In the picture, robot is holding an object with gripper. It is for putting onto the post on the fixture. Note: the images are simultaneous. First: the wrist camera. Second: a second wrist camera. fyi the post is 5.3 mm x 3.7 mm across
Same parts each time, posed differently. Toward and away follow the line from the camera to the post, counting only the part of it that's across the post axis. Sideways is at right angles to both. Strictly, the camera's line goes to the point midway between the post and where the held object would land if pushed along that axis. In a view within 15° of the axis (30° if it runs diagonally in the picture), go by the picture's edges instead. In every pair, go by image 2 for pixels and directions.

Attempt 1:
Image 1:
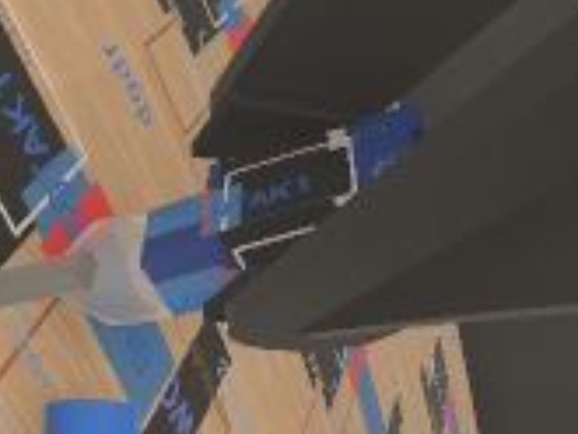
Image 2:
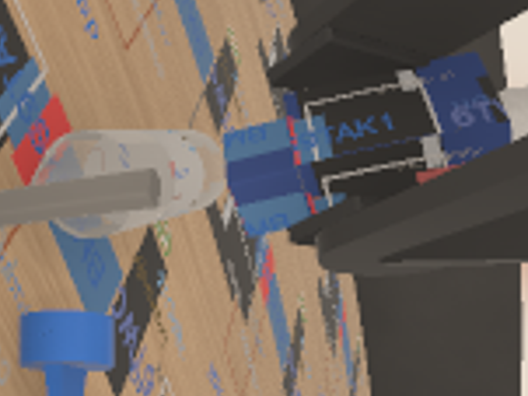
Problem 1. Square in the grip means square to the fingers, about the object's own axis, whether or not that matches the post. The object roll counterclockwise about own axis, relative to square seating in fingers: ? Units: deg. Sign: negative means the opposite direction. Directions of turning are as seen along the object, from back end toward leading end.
-31

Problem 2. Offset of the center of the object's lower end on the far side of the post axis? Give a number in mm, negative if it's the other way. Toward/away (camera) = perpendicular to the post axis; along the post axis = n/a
-1

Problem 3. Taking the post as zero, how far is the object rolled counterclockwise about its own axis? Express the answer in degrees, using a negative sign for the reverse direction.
-6

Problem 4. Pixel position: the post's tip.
(155, 187)

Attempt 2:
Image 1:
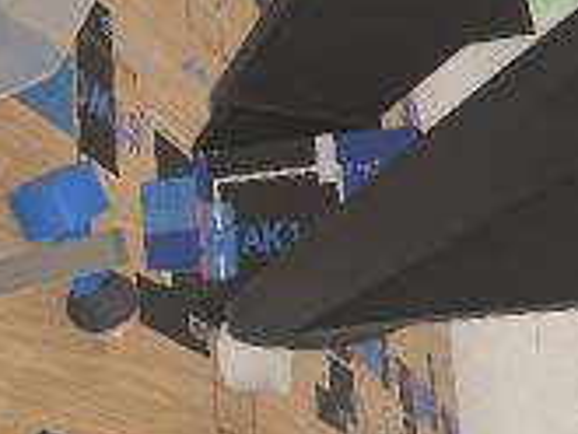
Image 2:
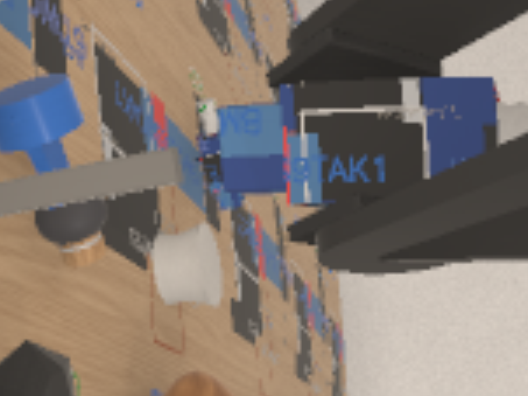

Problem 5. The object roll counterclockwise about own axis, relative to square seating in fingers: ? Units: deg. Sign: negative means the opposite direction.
14

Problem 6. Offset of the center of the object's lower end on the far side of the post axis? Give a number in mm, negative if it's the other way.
-6

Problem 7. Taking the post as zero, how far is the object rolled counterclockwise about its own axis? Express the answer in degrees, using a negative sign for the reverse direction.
-1

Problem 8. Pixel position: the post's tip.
(177, 165)

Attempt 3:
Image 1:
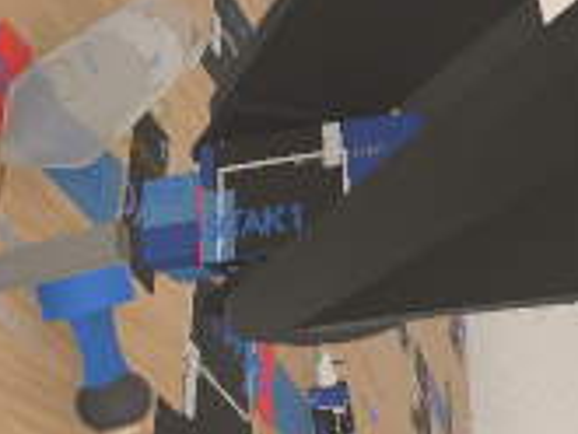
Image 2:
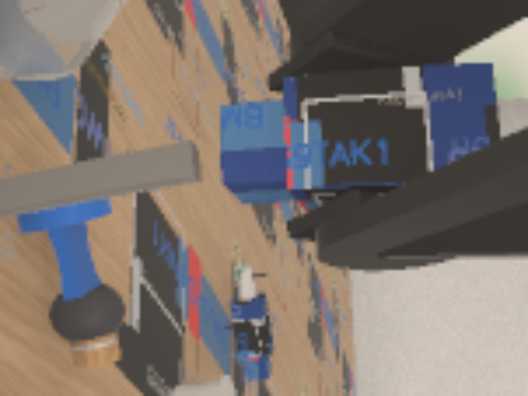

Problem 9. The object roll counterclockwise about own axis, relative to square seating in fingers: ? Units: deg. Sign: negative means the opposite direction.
0

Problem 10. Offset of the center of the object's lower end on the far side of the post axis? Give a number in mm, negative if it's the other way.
2

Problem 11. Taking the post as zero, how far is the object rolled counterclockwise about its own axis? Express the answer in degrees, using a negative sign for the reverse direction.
0

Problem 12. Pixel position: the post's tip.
(196, 161)

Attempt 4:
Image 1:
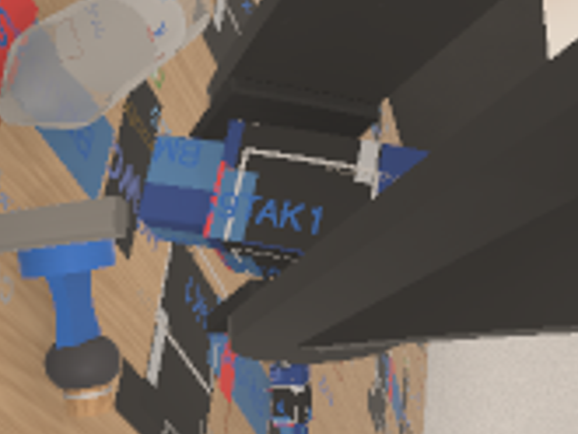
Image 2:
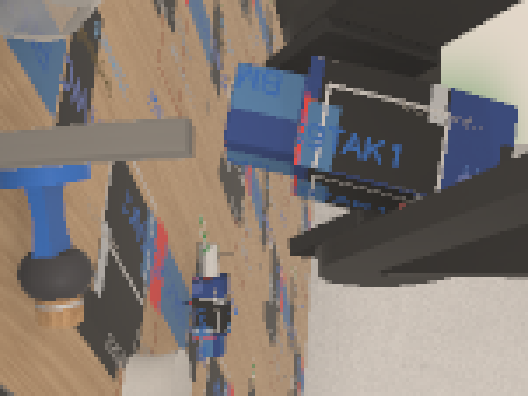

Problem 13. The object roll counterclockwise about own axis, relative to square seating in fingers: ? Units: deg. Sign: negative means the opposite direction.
2

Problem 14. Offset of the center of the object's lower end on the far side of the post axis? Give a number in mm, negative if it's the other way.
-2

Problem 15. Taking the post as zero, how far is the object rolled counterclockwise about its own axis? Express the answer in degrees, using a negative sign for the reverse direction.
0

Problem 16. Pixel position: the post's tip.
(190, 137)
